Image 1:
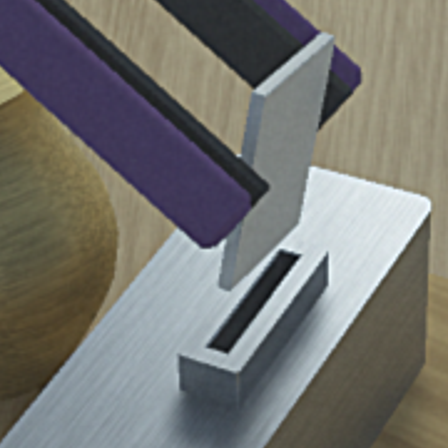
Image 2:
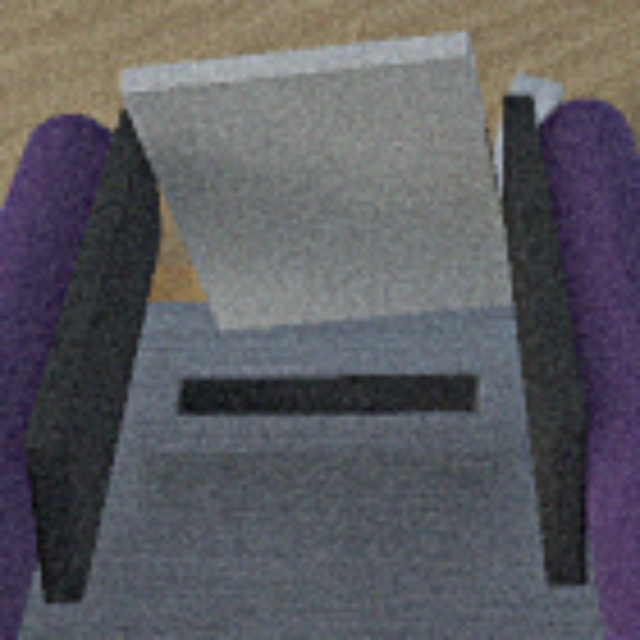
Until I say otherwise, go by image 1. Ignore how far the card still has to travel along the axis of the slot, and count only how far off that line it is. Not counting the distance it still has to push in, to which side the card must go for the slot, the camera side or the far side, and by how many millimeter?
To the far side, 3.7 mm.
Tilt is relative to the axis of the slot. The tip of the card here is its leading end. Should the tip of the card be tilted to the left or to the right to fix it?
The tip should be tilted to the right.
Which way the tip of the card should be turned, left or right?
It should be turned to the right.
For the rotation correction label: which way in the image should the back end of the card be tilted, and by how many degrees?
Left, 10°
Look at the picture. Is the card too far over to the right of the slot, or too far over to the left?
right
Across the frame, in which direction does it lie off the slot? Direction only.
right
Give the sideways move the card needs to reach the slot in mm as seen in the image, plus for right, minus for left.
-0.8 mm
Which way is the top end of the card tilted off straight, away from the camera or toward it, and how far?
Away from the camera, 7 degrees
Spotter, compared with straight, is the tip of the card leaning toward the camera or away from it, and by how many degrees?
Toward the camera, 7°
